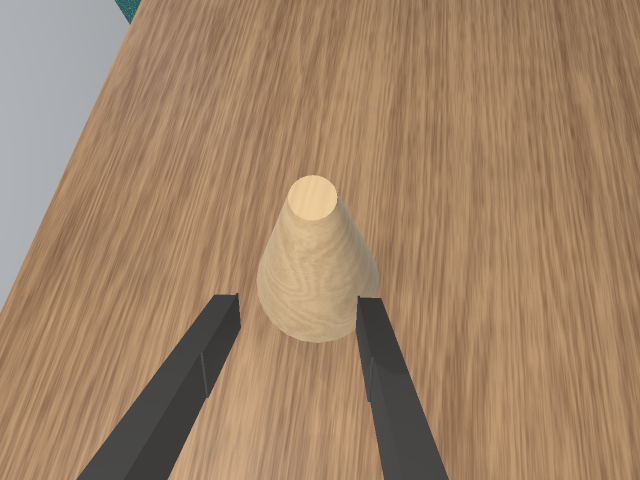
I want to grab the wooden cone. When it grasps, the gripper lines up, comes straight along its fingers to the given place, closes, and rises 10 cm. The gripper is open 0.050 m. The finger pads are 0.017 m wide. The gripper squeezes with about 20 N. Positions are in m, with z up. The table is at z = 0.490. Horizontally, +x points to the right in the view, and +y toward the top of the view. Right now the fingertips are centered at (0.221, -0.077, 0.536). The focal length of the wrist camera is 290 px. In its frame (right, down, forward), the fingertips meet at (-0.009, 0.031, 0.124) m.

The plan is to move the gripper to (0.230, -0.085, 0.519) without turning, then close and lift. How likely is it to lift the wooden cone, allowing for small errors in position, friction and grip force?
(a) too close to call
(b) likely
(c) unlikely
c
